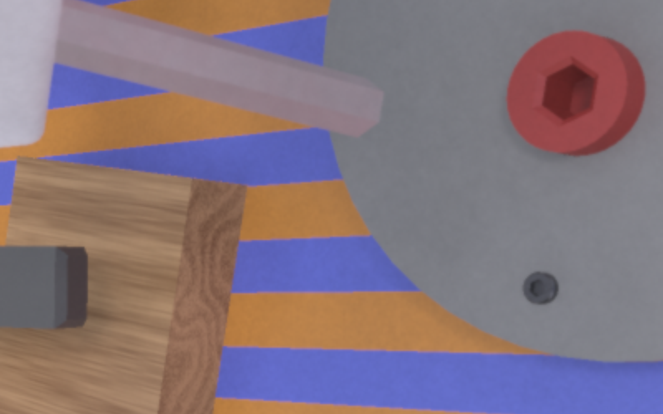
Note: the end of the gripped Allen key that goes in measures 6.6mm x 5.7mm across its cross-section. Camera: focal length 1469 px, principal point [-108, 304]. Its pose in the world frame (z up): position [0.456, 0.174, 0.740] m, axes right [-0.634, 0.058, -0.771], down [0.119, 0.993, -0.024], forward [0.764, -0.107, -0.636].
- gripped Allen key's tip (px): [364, 108]
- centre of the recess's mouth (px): [564, 91]
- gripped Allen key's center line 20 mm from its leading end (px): [224, 72]
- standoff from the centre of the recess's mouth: 30 mm
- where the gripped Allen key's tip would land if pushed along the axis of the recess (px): [502, 135]
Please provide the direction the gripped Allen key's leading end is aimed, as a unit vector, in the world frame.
[-0.19, 0.13, -0.97]
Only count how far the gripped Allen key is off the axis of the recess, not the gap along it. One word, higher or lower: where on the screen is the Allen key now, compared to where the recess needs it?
lower
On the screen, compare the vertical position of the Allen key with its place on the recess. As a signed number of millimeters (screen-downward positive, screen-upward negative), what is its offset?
+7 mm
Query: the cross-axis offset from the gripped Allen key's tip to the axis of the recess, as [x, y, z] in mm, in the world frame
[-8.2, -3.6, 0.0]
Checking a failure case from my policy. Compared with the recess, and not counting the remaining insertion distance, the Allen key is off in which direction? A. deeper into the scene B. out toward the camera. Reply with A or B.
A
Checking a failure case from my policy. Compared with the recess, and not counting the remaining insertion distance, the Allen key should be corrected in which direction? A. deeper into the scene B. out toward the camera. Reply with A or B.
B
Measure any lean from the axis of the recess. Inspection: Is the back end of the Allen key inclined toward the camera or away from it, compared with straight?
The back end is inclined 13° away from the camera.
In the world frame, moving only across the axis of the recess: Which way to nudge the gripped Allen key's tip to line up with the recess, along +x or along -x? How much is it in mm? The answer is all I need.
8 mm -x
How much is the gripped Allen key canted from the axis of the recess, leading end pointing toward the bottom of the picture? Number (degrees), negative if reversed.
2
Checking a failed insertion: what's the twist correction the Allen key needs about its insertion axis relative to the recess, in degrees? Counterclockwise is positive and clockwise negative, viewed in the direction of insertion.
-3°
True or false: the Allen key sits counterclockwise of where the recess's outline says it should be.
True.
